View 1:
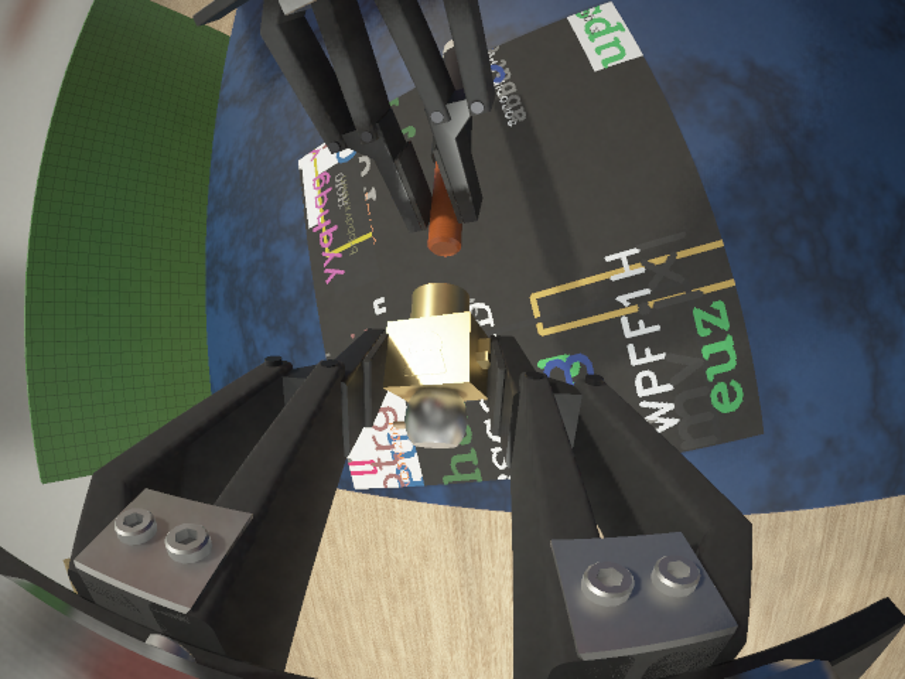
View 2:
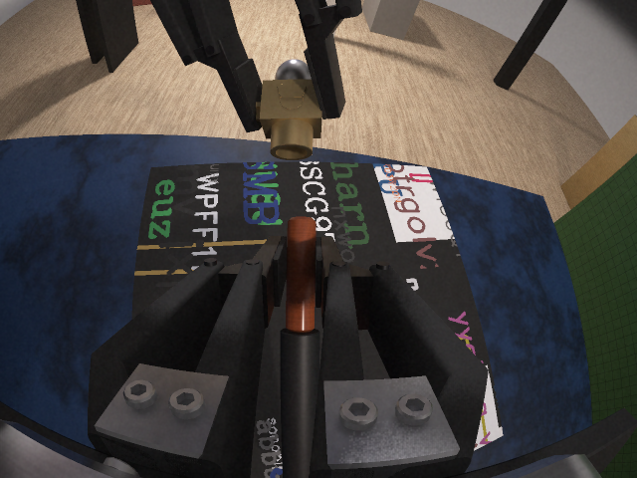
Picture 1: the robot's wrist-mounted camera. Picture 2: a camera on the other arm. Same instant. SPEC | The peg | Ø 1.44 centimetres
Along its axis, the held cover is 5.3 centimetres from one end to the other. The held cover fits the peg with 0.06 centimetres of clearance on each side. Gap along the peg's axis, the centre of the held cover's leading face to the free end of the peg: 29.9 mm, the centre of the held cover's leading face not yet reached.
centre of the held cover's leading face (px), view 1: (440, 296)
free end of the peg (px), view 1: (444, 249)
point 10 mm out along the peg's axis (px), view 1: (442, 269)
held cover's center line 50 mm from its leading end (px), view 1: (435, 434)
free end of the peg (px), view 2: (301, 218)
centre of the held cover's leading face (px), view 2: (291, 153)
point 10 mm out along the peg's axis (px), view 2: (302, 199)
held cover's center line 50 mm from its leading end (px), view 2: (294, 71)
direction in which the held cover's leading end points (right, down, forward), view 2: [0.00, 0.99, -0.11]
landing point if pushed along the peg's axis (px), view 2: (289, 213)
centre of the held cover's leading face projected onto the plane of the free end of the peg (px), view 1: (445, 229)
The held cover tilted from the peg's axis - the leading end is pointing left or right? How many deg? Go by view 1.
left, 1.2 degrees
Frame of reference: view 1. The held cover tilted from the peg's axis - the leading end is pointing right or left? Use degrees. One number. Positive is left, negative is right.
1.2
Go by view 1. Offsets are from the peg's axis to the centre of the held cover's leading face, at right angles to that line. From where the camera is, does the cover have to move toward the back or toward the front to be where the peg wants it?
back
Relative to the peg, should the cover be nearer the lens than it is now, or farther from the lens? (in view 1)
Farther
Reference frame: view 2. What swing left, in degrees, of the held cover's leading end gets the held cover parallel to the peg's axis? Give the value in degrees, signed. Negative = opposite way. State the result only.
1.1
